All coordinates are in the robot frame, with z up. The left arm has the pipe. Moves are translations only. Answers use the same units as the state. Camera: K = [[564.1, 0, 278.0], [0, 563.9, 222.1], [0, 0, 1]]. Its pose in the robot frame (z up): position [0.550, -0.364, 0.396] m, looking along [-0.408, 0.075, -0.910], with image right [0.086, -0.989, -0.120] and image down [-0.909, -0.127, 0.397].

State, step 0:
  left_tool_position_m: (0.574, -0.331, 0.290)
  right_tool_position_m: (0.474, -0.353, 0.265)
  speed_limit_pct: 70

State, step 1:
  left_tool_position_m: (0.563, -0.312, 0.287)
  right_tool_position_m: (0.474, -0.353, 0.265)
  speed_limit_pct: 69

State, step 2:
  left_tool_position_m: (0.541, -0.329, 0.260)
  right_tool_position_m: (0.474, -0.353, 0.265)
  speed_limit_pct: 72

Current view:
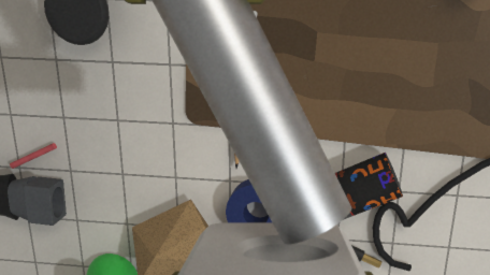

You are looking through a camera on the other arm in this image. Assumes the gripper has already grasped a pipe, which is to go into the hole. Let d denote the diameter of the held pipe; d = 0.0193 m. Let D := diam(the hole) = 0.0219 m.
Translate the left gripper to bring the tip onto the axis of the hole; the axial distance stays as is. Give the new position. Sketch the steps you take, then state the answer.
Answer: Now at (0.541, -0.329, 0.260)
Move by (0.000, 0.007, 0.002)
x: 0.541 + 0.000 = 0.541
y: -0.329 + 0.007 = -0.322
z: 0.260 + 0.002 = 0.262
Answer: (0.541, -0.322, 0.262)
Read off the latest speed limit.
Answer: 72%
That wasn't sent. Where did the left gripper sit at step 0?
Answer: (0.574, -0.331, 0.290)
